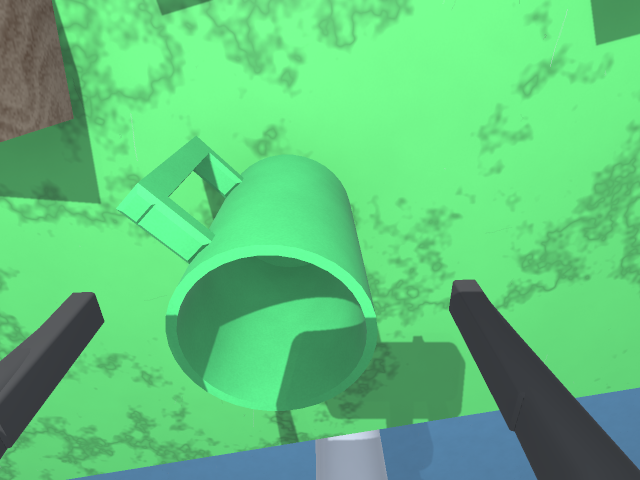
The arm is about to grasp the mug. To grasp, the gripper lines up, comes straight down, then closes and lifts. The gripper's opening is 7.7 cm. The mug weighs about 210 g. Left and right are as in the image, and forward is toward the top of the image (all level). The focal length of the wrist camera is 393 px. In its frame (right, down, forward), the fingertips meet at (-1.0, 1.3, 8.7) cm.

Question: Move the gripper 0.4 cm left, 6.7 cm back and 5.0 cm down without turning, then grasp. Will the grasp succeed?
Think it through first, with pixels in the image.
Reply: Open fingertips: (190, 367) and (377, 361)
Their height above the table: 7.9 cm
Way in: clear.
The fingers overlap it by 2.2 cm from their tips.
They meet a corner or a slope.
That's too steep for friction to hold.
Answer: No

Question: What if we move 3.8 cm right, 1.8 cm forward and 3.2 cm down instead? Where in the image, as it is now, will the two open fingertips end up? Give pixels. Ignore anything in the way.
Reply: (281, 181) and (562, 172)

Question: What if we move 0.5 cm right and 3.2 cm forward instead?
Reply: (84, 162) and (503, 148)
